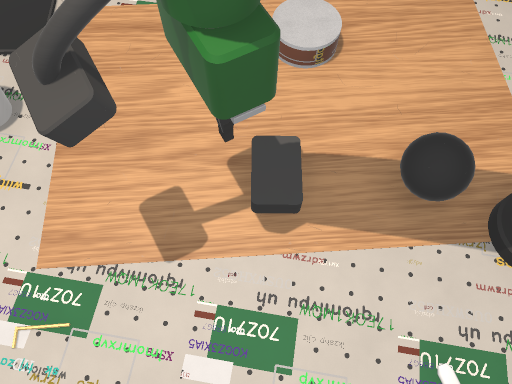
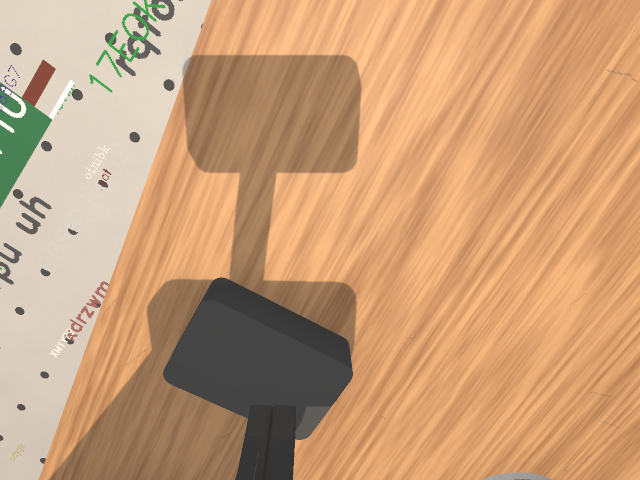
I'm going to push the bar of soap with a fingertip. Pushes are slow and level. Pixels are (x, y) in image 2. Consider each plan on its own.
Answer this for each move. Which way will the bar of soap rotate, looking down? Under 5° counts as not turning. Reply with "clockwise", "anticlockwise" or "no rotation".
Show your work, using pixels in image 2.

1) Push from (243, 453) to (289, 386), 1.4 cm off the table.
Center of mass: (261, 359)
Looking along the push, its line passes 2.0 cm right of the center of mass.
Pushing on the right turns it counterclockwise.
Answer: anticlockwise

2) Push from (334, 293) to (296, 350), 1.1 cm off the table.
Center of mass: (261, 359)
Looking along the push, its line passes 1.3 cm left of the center of mass.
Pushing on the left turns it clockwise.
Answer: clockwise

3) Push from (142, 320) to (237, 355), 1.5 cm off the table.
Center of mass: (261, 359)
The line of the push goes through the center of mass.
That leaves almost no lever to turn it.
Answer: no rotation

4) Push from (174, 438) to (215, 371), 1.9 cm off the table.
Center of mass: (261, 359)
Looking along the push, its line passes 1.8 cm left of the center of mass.
Pushing on the left turns it clockwise.
Answer: clockwise

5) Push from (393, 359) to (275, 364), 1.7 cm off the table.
Center of mass: (261, 359)
Looking along the push, its line passes 0.1 cm right of the center of mass.
That leaves almost no lever to turn it.
Answer: no rotation
